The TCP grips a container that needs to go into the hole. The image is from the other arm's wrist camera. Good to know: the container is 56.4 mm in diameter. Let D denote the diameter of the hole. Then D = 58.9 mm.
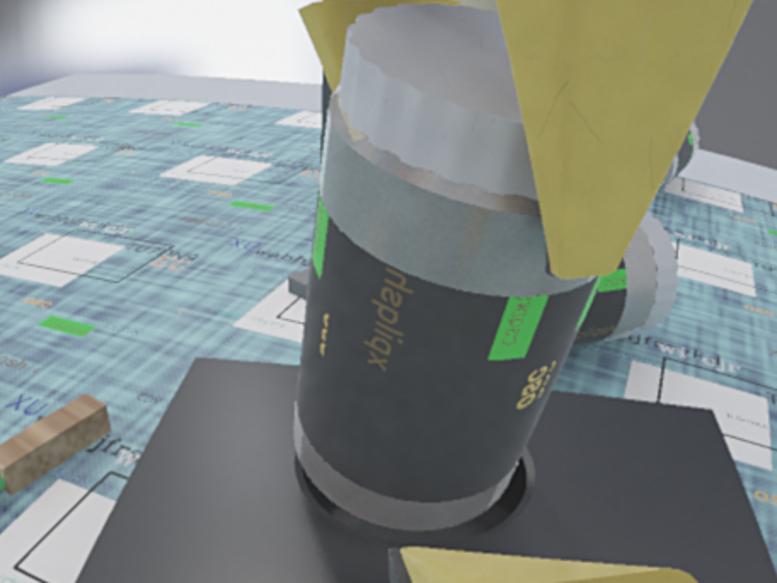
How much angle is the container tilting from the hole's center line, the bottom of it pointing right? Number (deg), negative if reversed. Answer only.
-7
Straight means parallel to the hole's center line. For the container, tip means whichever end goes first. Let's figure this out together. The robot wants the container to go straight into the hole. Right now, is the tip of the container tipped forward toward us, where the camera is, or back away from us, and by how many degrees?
Back away from us, 12 degrees.
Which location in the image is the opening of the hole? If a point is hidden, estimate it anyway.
x=415, y=461
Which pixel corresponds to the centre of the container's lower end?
x=404, y=440
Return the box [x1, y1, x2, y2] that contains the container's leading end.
[301, 367, 503, 527]
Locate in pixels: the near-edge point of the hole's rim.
x=409, y=541
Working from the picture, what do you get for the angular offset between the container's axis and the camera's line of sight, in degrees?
41
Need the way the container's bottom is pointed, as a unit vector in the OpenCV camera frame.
[-0.15, 0.62, 0.77]
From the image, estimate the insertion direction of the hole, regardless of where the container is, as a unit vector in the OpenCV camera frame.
[-0.04, 0.78, 0.62]
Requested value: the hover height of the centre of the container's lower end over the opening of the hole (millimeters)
6.8
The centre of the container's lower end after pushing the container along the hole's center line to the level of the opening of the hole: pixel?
x=402, y=461
